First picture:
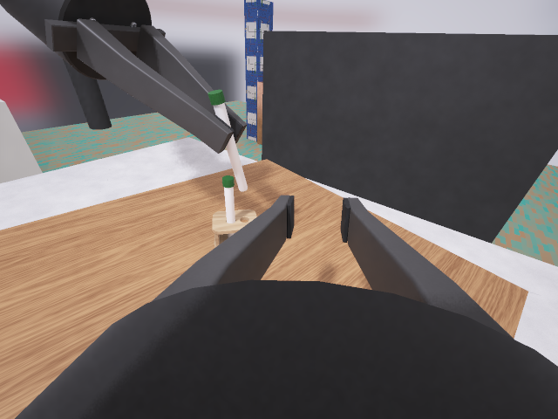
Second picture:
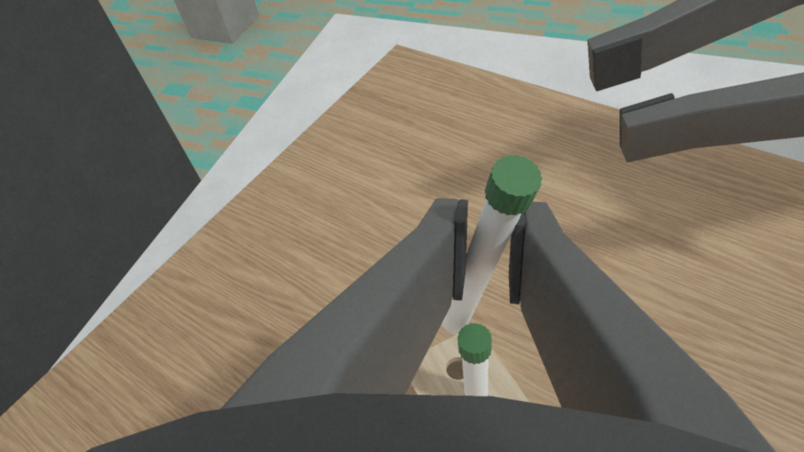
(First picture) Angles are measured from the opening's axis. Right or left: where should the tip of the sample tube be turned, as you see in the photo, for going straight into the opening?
left
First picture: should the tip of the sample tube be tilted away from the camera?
no
